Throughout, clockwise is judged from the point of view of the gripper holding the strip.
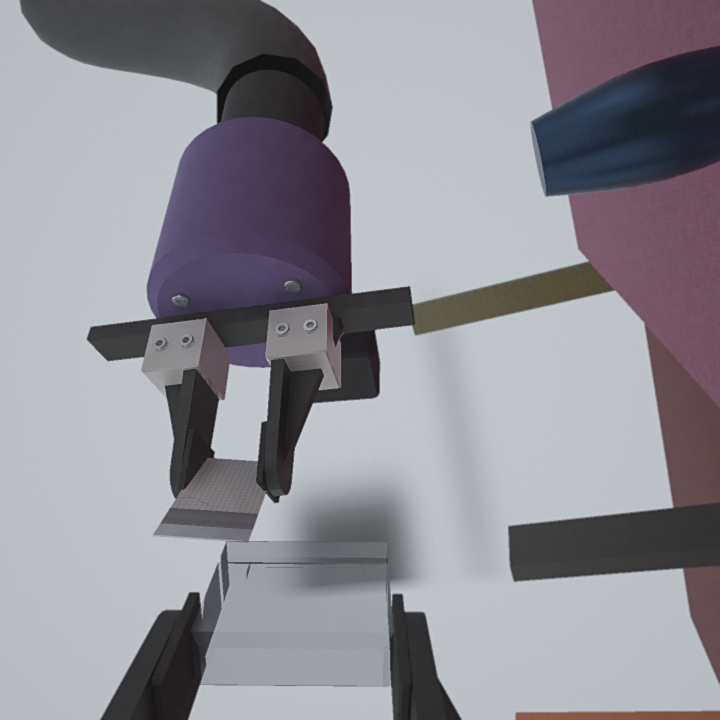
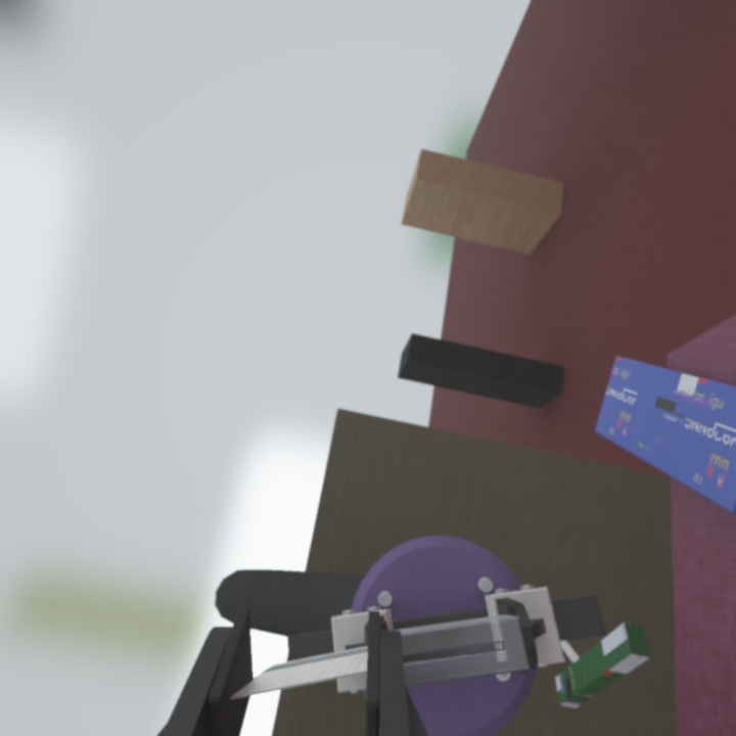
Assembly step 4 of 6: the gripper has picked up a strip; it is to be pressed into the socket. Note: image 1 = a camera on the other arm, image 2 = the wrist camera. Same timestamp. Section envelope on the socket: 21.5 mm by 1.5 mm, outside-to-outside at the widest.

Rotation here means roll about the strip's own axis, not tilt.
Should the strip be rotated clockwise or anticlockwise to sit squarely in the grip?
Clockwise
